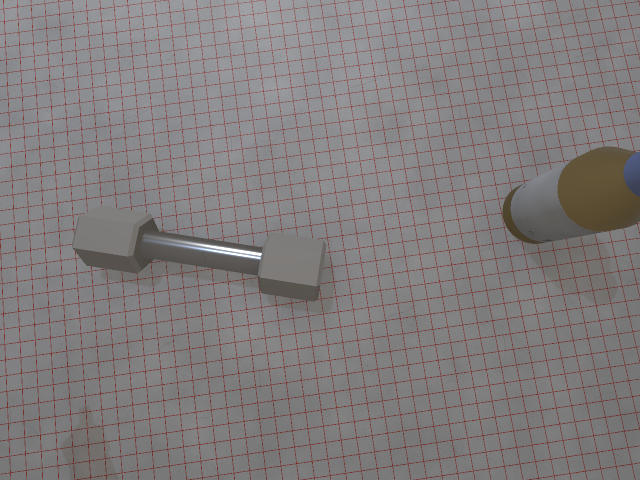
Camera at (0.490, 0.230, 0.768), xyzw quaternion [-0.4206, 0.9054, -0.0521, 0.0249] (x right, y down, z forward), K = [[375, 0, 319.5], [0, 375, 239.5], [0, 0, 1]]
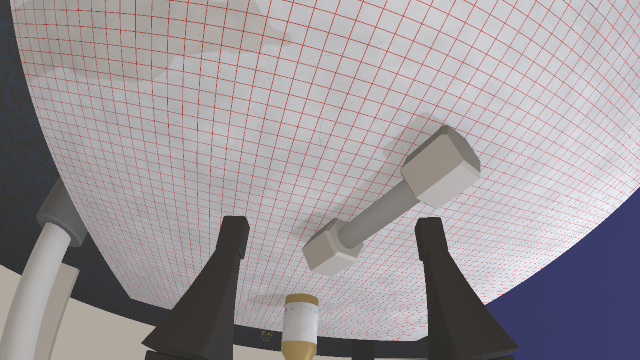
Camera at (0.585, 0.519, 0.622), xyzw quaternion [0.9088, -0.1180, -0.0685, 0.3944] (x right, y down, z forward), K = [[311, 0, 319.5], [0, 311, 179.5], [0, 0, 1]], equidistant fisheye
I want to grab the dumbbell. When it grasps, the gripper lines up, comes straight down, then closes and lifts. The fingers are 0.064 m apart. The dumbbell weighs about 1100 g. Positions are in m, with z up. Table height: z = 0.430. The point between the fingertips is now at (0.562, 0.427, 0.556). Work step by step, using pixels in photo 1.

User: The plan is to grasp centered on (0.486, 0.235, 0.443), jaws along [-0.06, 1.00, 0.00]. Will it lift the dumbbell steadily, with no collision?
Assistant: Open fingertips: (290, 316) and (345, 265)
Their height above the table: 0.013 m
Way in: clear.
The fingers overlap it by 0.029 m from their tips.
They meet a corner or a slope.
That's too steep for friction to hold.
Answer: No
